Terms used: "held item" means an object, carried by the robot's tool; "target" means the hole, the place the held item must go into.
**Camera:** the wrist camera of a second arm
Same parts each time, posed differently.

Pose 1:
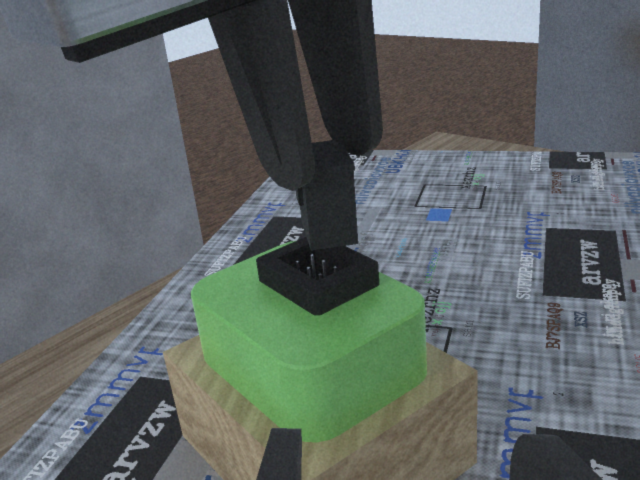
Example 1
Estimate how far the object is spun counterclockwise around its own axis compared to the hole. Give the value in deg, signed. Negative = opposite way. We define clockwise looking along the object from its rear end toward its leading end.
-29
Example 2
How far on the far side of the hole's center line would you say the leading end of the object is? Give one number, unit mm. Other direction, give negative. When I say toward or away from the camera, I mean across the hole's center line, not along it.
+2.5
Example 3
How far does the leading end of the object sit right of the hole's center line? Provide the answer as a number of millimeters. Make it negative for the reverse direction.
+5.1
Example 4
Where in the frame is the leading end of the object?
[328, 232]
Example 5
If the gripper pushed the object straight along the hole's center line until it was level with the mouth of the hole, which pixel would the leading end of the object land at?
[331, 254]

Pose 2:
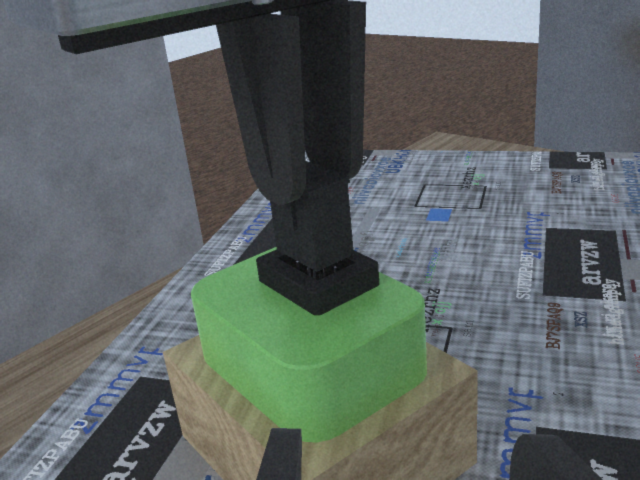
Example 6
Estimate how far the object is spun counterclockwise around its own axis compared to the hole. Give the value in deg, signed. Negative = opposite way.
0
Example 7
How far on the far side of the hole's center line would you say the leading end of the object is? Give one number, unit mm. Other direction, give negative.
0.0
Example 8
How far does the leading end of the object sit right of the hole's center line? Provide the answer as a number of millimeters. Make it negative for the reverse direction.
0.0
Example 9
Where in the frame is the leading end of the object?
[314, 252]
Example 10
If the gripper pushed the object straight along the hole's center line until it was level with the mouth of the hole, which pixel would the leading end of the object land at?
[315, 260]

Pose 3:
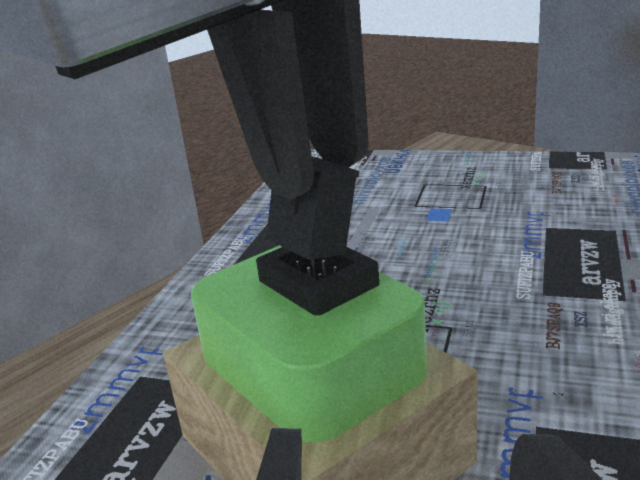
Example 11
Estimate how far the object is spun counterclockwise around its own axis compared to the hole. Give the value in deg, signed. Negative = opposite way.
+3
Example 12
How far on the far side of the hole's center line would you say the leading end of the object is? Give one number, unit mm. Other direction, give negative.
-3.0
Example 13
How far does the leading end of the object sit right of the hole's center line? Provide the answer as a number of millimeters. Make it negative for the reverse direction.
-2.7
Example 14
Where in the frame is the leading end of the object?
[305, 247]
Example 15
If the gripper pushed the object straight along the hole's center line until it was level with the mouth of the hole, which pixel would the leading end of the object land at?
[307, 265]

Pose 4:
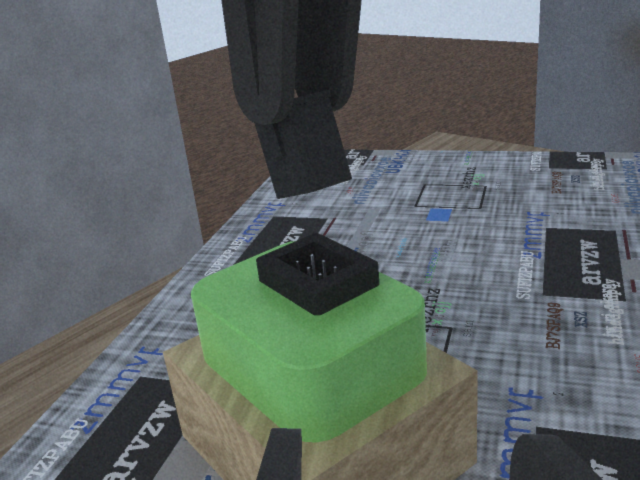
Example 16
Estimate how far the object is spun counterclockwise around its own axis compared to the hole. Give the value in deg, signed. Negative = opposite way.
-3
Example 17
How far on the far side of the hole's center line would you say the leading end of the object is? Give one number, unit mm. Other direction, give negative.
-2.6
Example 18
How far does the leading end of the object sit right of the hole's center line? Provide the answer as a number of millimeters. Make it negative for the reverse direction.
+1.9
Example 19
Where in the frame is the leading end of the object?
[313, 189]
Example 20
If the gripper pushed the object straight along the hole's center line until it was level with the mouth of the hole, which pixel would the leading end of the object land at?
[321, 263]

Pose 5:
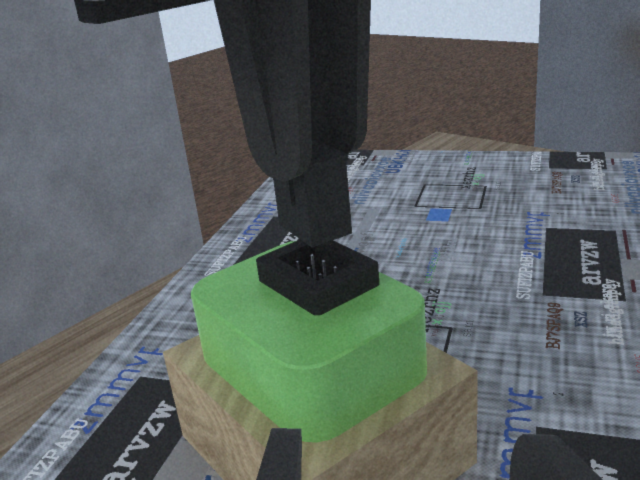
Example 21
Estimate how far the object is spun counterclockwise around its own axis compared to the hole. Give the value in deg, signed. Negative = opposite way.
-7
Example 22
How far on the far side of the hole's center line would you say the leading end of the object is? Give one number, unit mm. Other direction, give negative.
+4.7
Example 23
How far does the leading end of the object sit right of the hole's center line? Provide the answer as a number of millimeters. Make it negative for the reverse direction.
+0.9
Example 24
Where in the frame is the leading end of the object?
[315, 229]
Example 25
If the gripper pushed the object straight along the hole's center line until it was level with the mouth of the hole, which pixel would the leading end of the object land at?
[317, 253]

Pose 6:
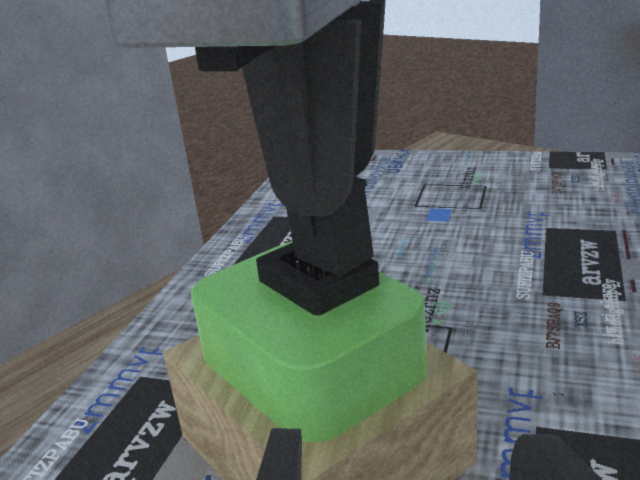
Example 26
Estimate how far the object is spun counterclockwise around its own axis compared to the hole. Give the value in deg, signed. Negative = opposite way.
+3
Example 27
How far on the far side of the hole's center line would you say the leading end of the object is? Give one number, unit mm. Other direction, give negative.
-1.1
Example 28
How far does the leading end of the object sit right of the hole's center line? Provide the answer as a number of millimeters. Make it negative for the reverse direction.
+5.9
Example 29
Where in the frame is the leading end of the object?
[334, 257]
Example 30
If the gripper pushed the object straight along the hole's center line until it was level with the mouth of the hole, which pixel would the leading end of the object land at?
[334, 259]

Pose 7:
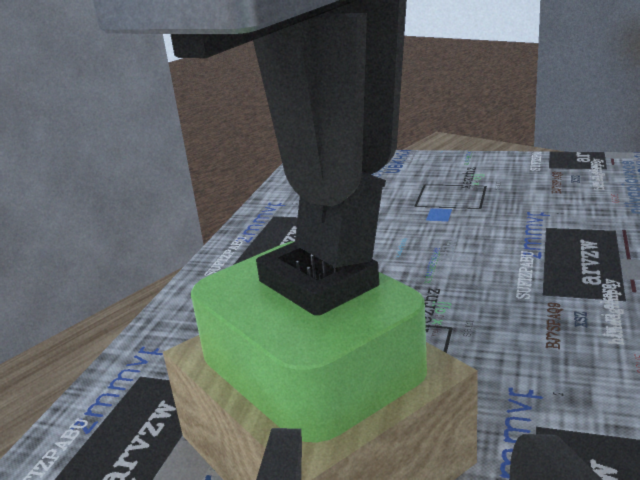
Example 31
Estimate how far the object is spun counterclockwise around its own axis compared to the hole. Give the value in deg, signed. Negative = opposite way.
0
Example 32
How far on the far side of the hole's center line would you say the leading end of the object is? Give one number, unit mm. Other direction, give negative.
-0.6
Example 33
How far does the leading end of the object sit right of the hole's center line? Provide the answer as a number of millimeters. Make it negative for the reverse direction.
+5.6
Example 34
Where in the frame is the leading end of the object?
[332, 253]
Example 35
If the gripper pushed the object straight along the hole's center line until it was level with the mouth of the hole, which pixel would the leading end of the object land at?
[333, 259]

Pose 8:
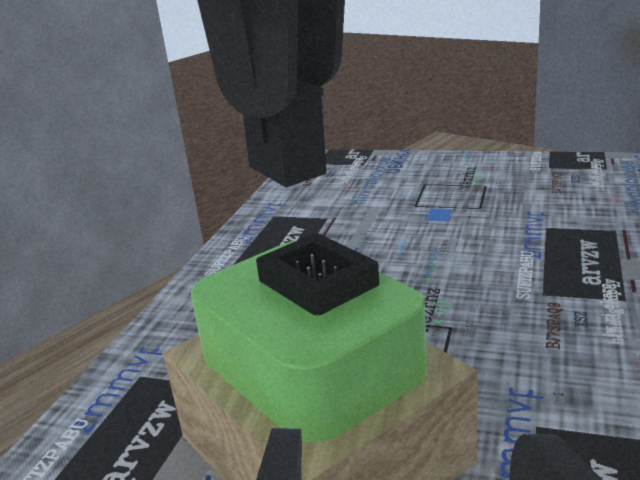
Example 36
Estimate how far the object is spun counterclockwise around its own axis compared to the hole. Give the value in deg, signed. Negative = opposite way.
-3
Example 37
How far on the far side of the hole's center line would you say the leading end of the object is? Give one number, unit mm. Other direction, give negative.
+4.8
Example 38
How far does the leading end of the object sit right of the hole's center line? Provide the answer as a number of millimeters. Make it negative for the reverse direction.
-5.4
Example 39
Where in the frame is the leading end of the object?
[287, 170]
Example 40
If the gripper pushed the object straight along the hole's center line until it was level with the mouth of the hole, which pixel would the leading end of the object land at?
[297, 255]
